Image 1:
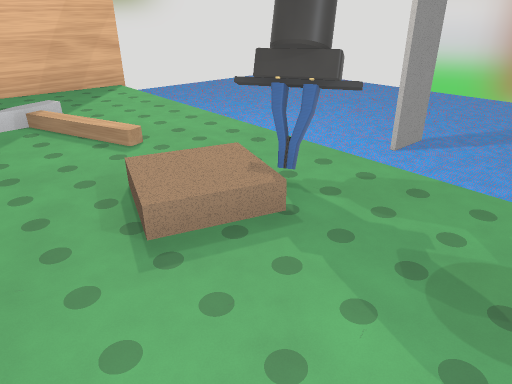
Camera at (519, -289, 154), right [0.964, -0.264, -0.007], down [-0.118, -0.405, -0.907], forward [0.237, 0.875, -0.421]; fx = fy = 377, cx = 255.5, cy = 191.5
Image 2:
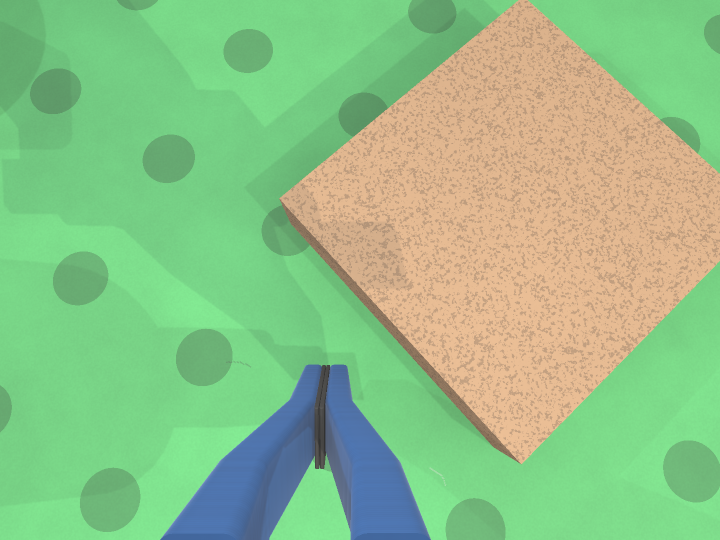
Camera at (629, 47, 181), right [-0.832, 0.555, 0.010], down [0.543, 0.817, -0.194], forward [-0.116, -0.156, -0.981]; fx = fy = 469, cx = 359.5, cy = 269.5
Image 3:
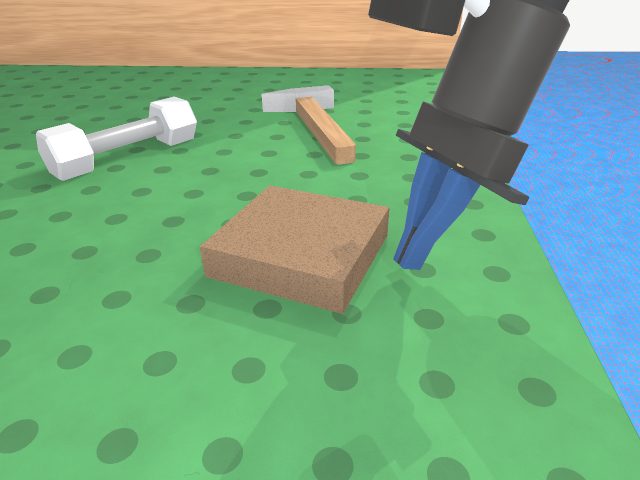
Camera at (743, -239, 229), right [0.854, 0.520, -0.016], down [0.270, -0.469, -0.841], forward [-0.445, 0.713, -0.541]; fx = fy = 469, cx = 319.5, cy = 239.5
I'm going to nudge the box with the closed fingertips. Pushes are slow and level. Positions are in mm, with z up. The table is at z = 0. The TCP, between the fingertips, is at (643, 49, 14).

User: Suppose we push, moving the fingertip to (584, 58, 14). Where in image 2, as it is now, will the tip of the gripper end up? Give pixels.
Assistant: (478, 316)

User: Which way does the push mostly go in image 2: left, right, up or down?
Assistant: right

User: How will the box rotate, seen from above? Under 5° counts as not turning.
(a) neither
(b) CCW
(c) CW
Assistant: b
